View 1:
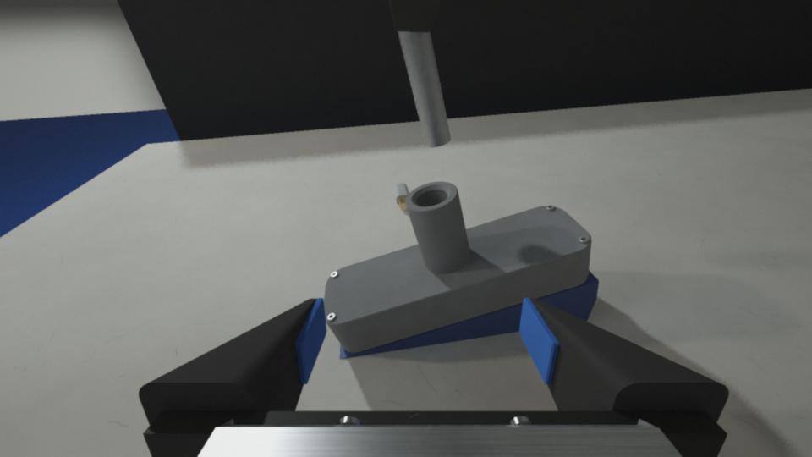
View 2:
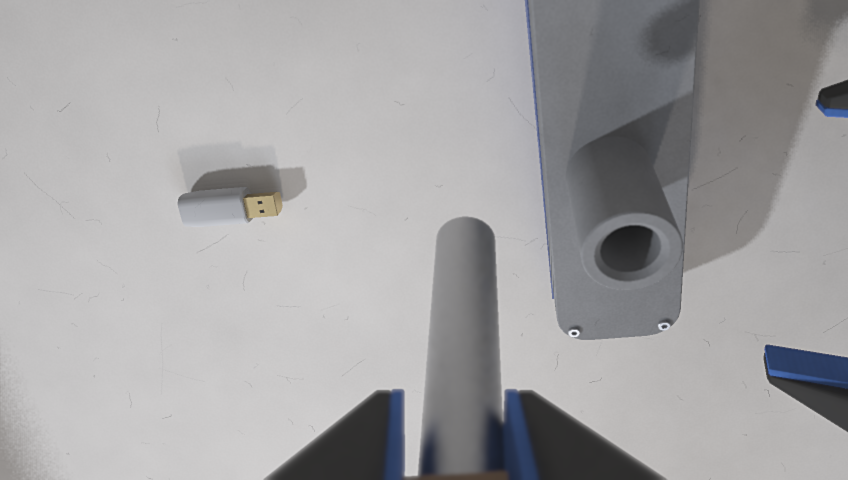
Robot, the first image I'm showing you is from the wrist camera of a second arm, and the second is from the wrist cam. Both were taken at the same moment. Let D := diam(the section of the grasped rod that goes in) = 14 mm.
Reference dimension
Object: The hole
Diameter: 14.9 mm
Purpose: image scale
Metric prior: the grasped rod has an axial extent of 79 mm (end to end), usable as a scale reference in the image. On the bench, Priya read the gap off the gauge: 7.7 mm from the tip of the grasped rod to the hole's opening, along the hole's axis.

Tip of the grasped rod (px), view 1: [438, 141]
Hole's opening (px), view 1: [430, 195]
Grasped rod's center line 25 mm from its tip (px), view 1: [427, 94]
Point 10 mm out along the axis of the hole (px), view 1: [425, 176]
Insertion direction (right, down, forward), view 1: [0.26, 0.78, 0.57]
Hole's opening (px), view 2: [631, 253]
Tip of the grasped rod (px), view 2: [465, 240]
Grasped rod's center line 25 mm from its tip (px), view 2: [464, 312]
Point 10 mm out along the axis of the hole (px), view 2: [639, 278]
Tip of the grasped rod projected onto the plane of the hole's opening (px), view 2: [466, 222]
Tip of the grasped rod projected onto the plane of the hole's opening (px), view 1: [440, 154]

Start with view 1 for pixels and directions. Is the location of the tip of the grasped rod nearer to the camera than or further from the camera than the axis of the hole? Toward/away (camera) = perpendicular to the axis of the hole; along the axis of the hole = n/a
Further

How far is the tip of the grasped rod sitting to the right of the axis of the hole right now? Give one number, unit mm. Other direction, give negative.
9.6

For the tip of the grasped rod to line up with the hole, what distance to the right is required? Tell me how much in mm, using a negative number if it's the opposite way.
-9.6

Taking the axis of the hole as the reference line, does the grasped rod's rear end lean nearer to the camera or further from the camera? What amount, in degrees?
0°
